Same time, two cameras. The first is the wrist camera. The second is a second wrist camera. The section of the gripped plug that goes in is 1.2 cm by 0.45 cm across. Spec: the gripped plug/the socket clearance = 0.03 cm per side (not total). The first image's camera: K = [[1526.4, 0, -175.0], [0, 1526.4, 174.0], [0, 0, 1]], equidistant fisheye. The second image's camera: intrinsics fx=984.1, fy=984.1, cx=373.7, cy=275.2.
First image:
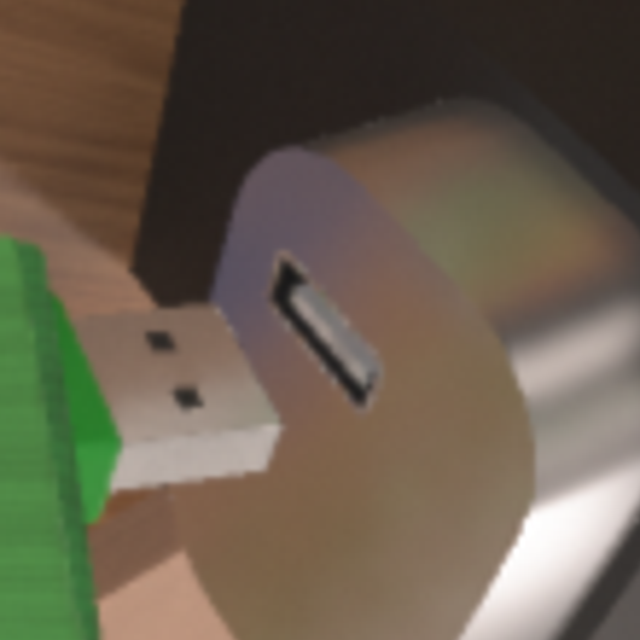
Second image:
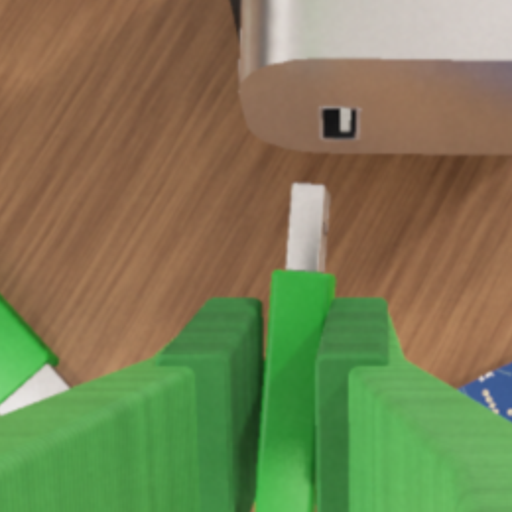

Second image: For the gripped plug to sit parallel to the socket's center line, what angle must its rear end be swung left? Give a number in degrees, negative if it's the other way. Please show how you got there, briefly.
Tip at (312, 188)
30 mm back along its center line: (296, 398)
If it were straight, that would be at (309, 399)
The difference has a component of 13.9 px left
At about 7.19 px/mm, that's 13.9 / 7.19 = 1.9 mm
Its rear end leans asin(1.9 / 30) = 4° that way, so its tip points right
=> -4

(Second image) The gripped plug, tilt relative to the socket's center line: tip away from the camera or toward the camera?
toward

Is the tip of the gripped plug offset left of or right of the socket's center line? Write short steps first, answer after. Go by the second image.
Tip at (312, 188), socket at (339, 124)
Gap along the axis ≈ 11.4 mm
Pushed straight in, it lands at (313, 113)
Its miss has a component of 26.5 px left
Scale that way ≈ 6.79 px/mm
Offset = 26.5 / 6.79 = 3.9 mm
=> left

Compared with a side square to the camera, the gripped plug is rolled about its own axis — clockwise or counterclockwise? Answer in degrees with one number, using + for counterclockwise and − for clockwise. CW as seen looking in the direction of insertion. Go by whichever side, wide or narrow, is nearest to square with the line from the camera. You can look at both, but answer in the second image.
+5

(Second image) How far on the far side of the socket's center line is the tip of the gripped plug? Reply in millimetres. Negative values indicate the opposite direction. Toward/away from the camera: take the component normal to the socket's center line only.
-4.3
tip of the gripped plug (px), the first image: (242, 384)
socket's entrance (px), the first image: (323, 331)
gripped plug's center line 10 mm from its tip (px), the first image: (106, 400)
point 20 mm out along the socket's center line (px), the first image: (95, 414)
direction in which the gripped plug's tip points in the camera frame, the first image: [0.98, -0.06, 0.19]
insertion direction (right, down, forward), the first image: [0.92, -0.24, 0.30]
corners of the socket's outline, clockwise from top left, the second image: (321, 108), (356, 108), (355, 139), (323, 138)
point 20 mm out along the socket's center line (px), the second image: (338, 254)
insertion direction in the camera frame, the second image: [0.00, -0.98, 0.22]
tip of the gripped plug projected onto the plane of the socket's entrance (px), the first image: (369, 335)

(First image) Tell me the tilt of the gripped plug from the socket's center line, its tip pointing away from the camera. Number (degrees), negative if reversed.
-3
